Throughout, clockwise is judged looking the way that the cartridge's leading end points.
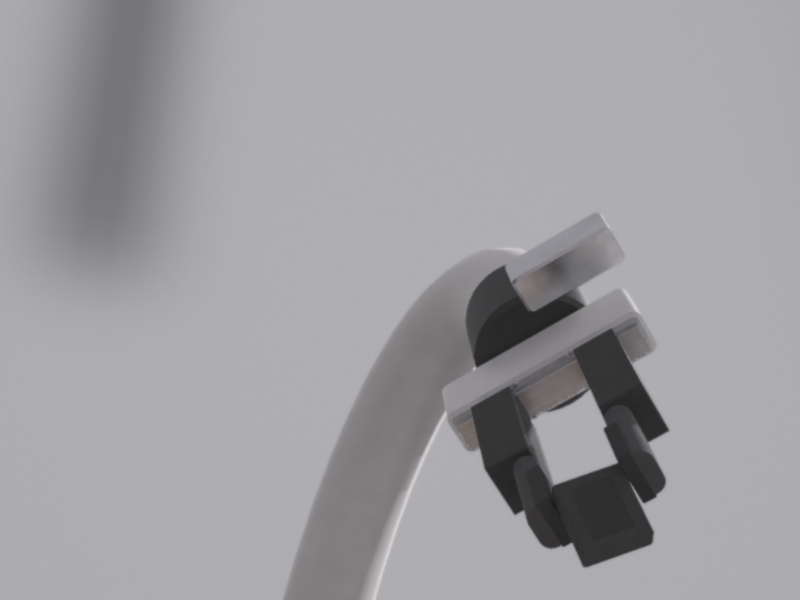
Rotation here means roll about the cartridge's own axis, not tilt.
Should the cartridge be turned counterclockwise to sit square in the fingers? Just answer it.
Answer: no
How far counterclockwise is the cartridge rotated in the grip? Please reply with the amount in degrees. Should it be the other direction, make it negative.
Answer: 18
